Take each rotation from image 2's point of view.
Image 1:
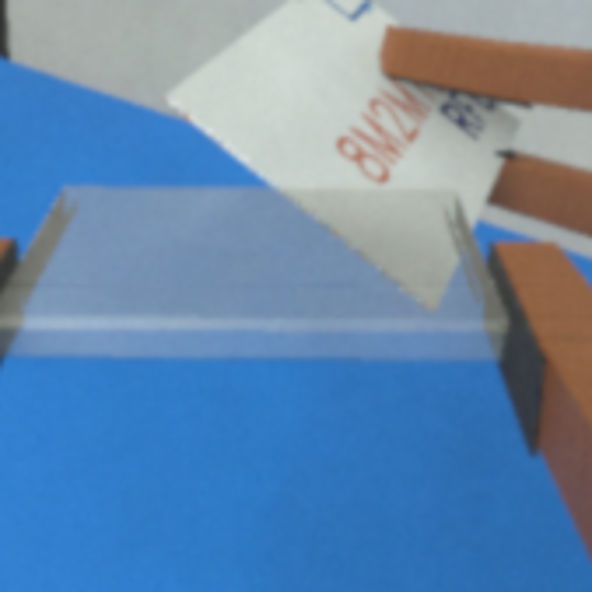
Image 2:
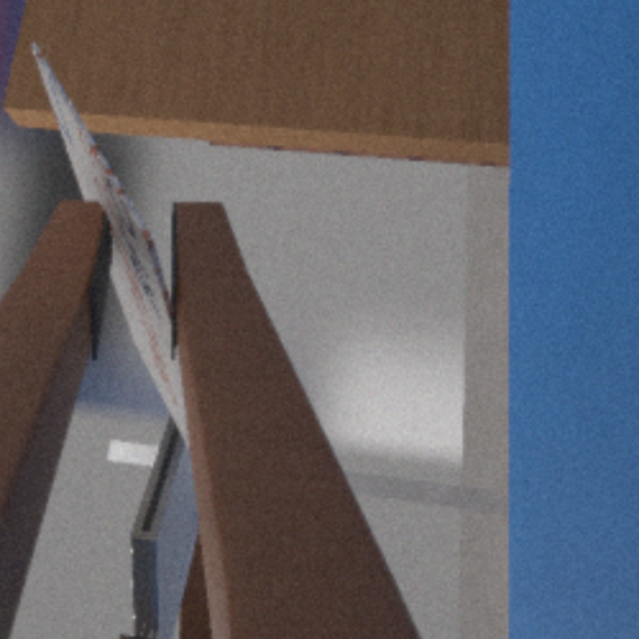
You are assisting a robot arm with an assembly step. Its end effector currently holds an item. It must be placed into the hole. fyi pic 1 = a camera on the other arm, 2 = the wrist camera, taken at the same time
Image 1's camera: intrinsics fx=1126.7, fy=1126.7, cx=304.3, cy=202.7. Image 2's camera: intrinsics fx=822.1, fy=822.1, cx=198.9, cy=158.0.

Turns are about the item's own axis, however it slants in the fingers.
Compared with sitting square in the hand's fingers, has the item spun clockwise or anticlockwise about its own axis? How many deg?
24 deg anticlockwise
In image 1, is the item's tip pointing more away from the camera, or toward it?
Toward
